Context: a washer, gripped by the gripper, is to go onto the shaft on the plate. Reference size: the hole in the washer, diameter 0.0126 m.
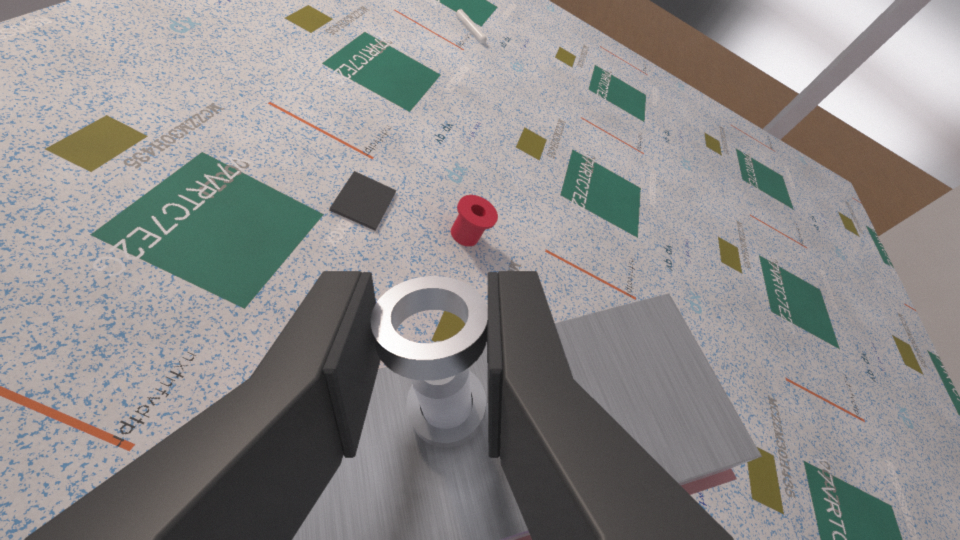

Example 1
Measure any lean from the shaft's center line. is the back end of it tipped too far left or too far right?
right
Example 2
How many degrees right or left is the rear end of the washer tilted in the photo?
5° right.
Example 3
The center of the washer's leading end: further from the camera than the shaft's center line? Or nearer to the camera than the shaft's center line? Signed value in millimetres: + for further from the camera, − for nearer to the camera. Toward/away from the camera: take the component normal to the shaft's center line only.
-0.1
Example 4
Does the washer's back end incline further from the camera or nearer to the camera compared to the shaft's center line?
further
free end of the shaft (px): (438, 365)
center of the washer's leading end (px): (431, 336)
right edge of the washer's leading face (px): (485, 326)
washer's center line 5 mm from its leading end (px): (429, 315)
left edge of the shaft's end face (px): (418, 370)
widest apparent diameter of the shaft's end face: 41 px
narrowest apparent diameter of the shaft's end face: 38 px
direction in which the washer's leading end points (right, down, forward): [0.00, 0.76, 0.65]
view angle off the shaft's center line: 21°
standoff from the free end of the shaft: 13.8 mm
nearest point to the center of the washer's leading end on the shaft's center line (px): (431, 335)
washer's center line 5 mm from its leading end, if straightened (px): (429, 323)
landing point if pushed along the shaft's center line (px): (438, 365)
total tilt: 18°
